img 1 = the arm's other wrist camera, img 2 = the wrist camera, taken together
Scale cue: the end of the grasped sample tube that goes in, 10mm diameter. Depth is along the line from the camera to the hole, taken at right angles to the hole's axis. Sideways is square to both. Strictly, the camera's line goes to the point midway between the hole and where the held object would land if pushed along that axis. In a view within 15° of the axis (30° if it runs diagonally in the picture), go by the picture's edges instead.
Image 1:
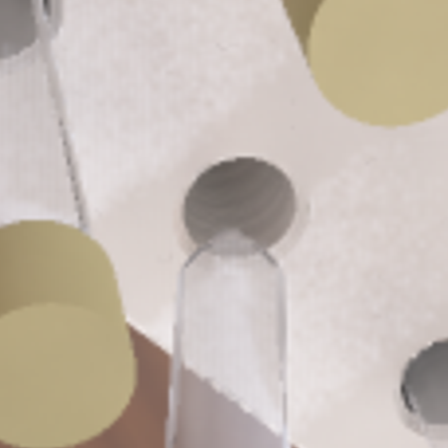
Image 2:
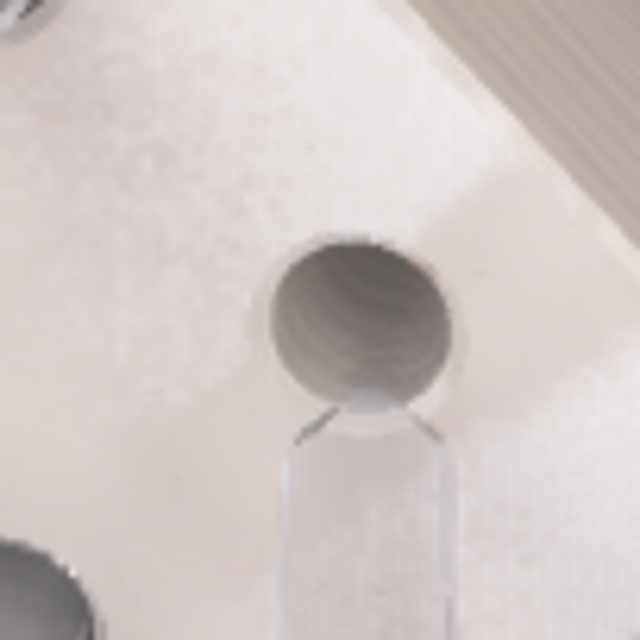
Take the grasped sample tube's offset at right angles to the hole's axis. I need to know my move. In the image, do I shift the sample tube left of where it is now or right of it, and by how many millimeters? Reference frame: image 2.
Left of it, 2.3 mm
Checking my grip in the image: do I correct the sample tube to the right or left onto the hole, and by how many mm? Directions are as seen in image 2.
Left, 2.3 mm
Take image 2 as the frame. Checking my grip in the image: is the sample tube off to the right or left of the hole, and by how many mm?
Right, 2.3 mm
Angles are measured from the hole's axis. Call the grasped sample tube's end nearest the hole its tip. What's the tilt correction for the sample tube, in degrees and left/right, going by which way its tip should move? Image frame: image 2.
10° right
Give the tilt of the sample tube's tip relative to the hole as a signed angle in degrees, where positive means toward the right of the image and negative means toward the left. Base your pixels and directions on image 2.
-10°
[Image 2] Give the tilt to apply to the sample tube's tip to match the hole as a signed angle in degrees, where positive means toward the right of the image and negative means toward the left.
+10°
